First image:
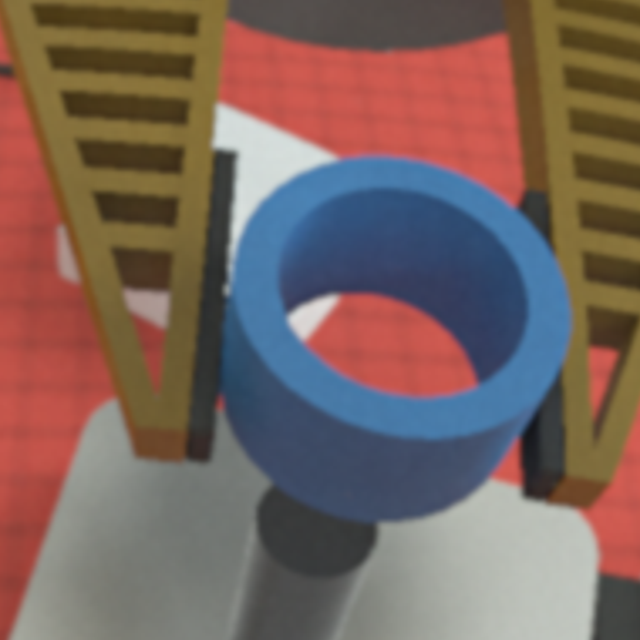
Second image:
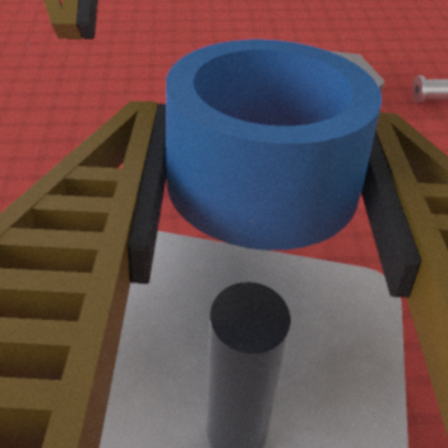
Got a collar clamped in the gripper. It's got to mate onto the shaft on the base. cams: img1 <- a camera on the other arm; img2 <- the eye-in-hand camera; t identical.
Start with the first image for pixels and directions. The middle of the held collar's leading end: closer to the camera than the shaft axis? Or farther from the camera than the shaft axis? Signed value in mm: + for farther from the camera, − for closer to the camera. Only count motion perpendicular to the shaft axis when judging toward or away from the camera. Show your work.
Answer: The first image: leading end at [369, 386], shaft at [317, 523]
The second image: leading end at [261, 184], shaft at [250, 316]
Let g be the gap along the axis, d the offset away from the first image's camera, and s the offset to the right in the first image
s ≈ 1.0 mm
In the first image it looks 13.7 mm out along the axis: 0.54 g + 0.84 d - 0.01 s = 13.7
In the second image it looks 18.7 mm out along the axis: 0.53 g - 0.84 d + 0.1 s = 18.7
Solving: g = 30.2 mm, d = -3.1 mm
So: -3.1
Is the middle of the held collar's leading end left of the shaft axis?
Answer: no
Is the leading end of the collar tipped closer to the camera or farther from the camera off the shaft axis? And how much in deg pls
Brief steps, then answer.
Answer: If it were straight, the collar would be seen about 39° from end-on
It's seen about 32° from end-on
Its top leans 39 - 32 = 7° closer to the camera, so its leading end points farther from the camera
So: farther, 7°
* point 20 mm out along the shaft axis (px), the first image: [347, 422]
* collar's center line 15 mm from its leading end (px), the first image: [401, 297]
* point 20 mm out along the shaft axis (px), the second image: [258, 245]
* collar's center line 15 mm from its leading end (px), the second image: [271, 94]
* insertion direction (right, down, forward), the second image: [-0.02, 0.74, 0.67]
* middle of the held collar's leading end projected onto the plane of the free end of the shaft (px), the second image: [248, 300]
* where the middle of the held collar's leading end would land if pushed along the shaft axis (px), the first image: [318, 547]
